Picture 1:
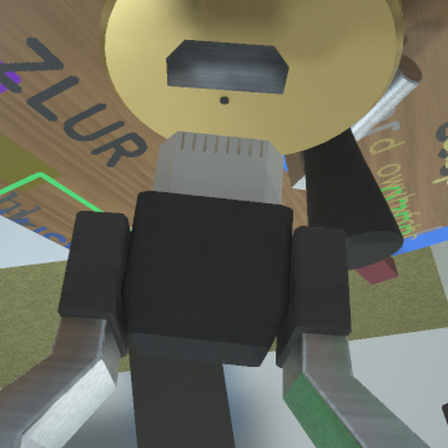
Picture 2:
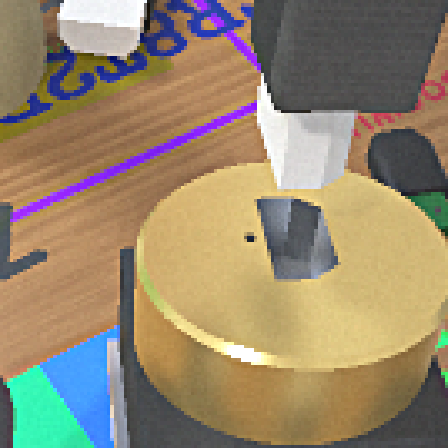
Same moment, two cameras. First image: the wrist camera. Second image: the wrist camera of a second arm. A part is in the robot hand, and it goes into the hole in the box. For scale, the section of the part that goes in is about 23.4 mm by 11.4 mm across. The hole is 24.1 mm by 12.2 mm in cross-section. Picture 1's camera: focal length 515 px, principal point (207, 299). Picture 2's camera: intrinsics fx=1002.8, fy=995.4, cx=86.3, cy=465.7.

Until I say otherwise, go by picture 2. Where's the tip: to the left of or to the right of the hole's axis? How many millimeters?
Left, 2.3 mm

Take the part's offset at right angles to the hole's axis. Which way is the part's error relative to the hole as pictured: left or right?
Left

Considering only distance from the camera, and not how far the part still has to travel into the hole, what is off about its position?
It is too close to the camera

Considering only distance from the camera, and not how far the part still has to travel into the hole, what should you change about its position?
Move it farther from the camera
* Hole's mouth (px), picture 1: (227, 67)
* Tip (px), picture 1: (221, 154)
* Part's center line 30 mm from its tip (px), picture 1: (204, 302)
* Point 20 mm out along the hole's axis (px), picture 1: (222, 152)
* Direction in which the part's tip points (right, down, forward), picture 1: [0.10, -0.93, 0.34]
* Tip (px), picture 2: (300, 151)
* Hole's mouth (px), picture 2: (297, 236)
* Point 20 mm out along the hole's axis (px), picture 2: (315, 143)
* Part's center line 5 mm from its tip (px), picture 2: (304, 124)
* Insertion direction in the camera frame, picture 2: [0.01, 0.62, 0.78]
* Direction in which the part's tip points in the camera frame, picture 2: [0.02, 0.65, 0.76]
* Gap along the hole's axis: 18.6 mm
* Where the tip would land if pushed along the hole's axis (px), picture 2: (285, 237)
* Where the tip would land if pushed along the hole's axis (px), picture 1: (226, 76)

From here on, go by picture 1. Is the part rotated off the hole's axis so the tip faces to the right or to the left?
Right

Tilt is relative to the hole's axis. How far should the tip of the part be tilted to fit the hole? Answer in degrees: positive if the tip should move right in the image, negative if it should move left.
-2.4°
